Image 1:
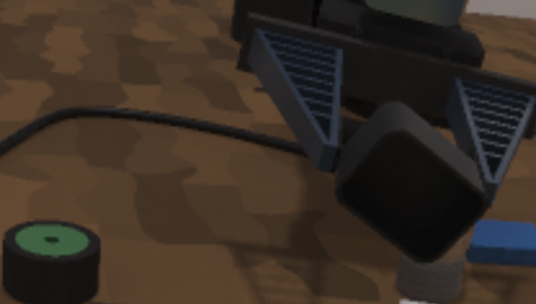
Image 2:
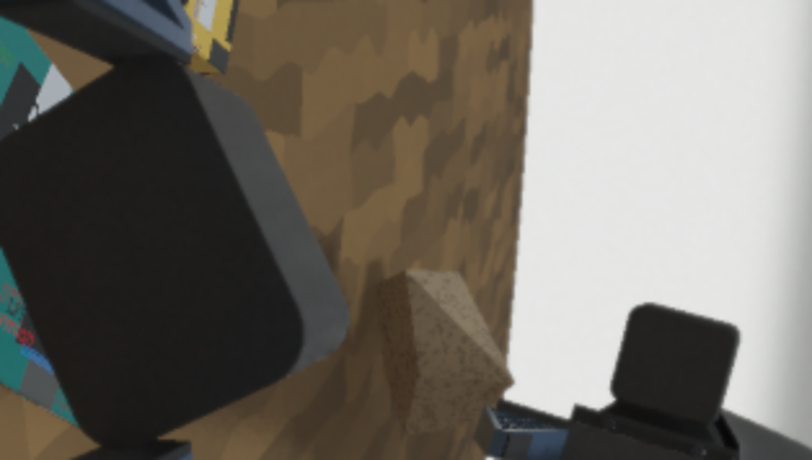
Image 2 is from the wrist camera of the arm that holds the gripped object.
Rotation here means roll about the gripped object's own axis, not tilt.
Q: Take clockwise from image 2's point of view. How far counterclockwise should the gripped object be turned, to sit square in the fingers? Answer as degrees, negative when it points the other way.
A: -26

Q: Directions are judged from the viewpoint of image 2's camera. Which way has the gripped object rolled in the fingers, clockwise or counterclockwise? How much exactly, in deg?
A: counterclockwise, 26°
